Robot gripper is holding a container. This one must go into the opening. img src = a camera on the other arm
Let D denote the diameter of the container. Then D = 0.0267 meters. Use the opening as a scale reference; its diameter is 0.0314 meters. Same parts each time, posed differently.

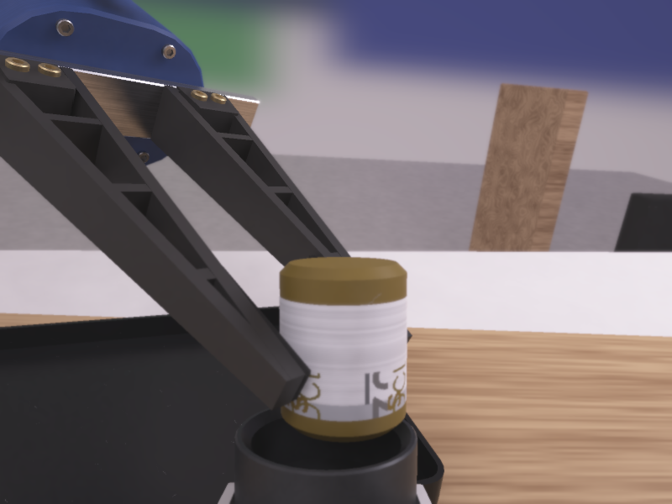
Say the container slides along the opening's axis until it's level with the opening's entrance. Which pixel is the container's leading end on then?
(343, 425)

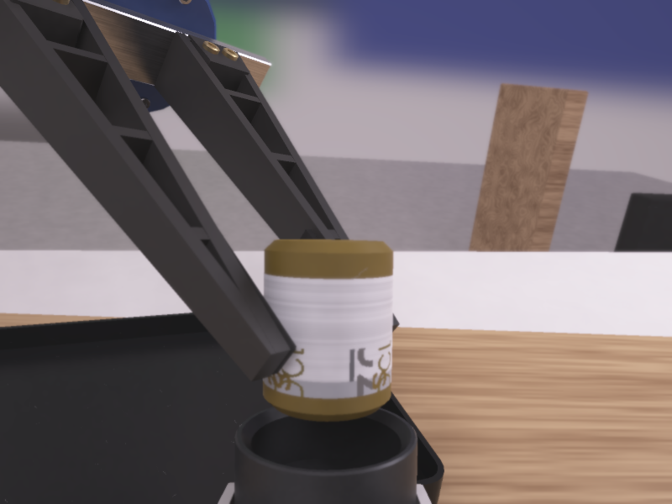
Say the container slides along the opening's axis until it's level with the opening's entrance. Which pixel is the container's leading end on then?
(326, 429)

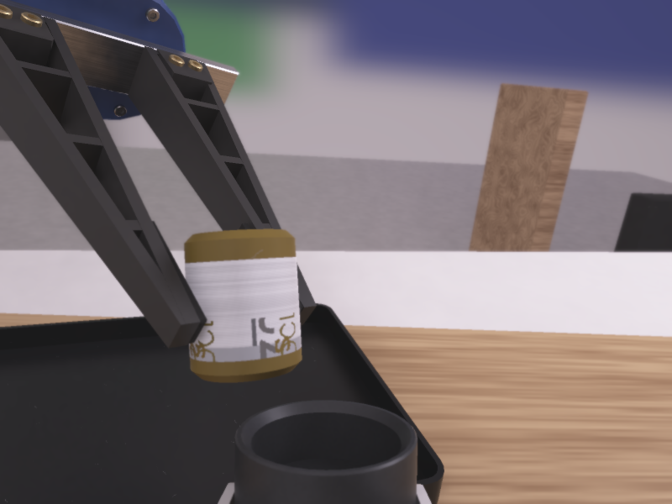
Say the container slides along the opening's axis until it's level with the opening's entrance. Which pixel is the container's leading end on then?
(247, 401)

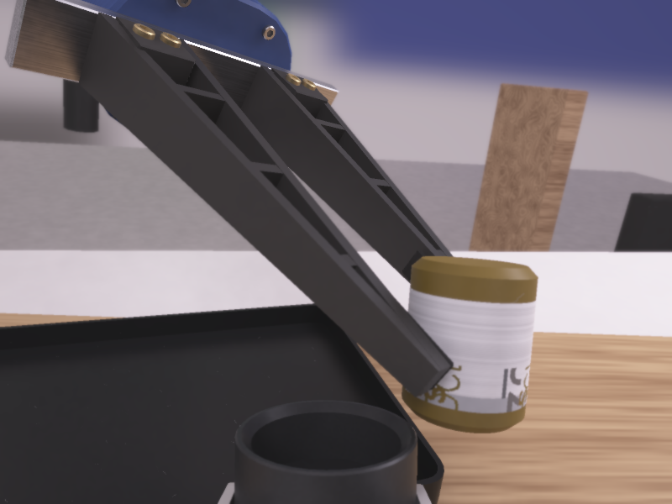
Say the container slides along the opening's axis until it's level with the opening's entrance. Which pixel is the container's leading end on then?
(460, 419)

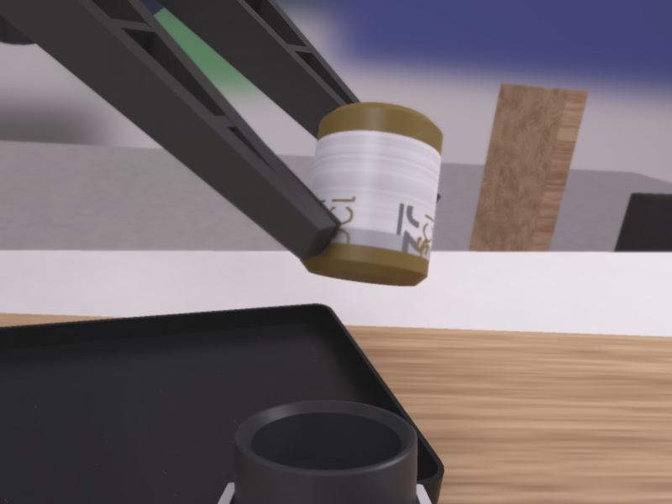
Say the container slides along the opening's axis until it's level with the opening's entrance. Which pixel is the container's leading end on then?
(359, 430)

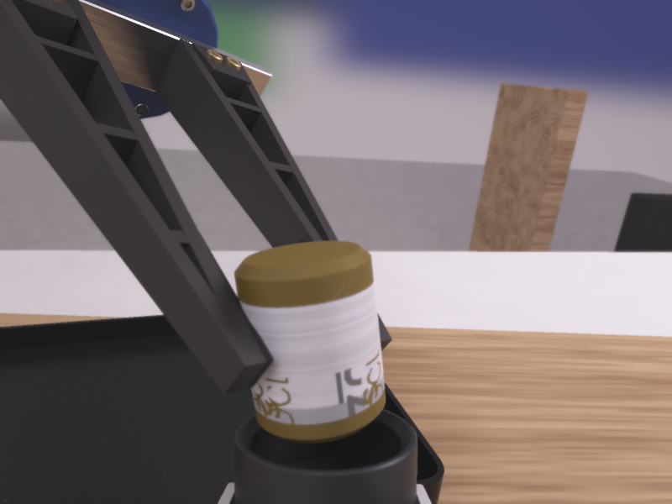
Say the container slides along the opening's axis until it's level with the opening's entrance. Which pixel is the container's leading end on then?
(321, 433)

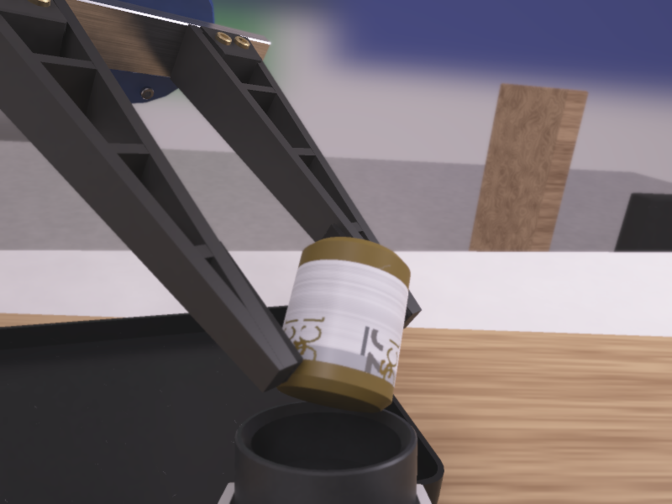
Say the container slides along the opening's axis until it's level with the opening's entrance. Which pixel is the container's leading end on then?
(328, 425)

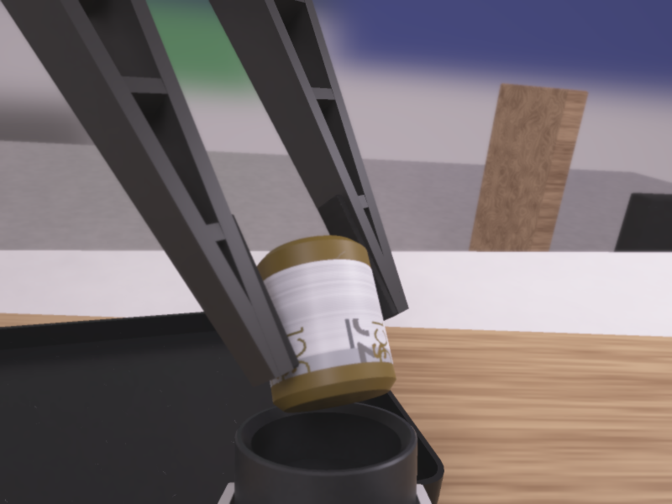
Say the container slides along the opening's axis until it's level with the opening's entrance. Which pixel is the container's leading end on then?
(336, 428)
